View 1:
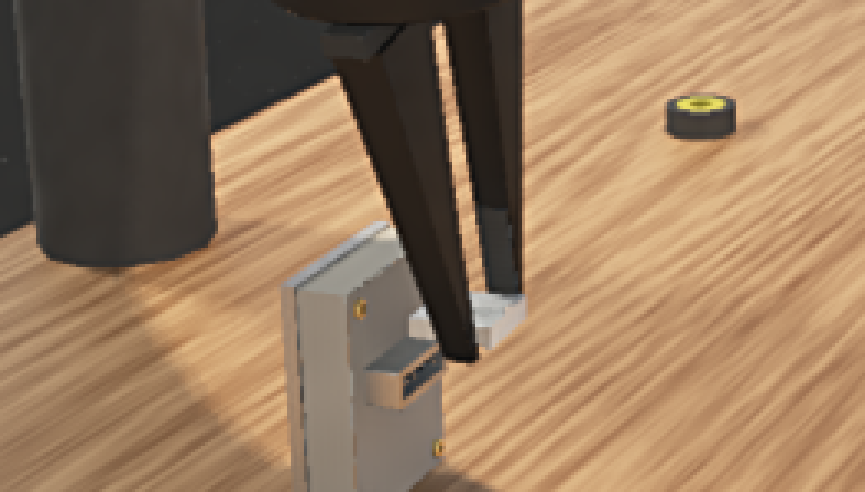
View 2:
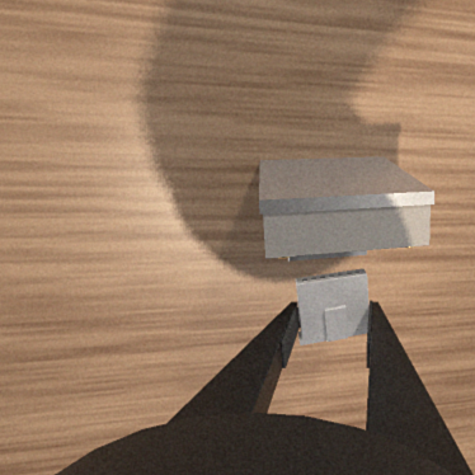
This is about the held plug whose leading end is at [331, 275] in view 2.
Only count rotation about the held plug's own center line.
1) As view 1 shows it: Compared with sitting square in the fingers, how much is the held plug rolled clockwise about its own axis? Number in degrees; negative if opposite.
14.3

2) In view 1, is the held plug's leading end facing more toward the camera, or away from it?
away

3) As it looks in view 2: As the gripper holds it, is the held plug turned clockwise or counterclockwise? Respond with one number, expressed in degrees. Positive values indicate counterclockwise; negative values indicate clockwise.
14.3

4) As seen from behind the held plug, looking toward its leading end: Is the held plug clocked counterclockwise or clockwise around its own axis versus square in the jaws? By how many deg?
14.3° clockwise

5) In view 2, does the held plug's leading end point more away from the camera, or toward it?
toward

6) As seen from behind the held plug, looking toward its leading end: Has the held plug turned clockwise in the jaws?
yes
